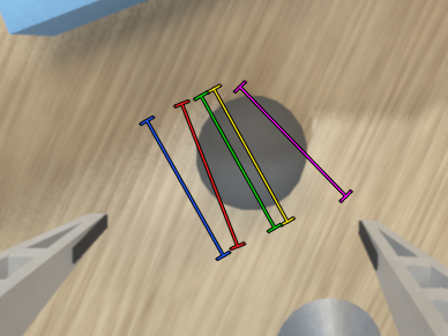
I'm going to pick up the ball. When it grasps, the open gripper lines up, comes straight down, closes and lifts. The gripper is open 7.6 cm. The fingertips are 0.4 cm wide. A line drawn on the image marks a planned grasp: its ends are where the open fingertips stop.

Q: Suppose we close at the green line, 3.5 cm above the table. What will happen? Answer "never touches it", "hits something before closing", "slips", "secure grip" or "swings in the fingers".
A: secure grip
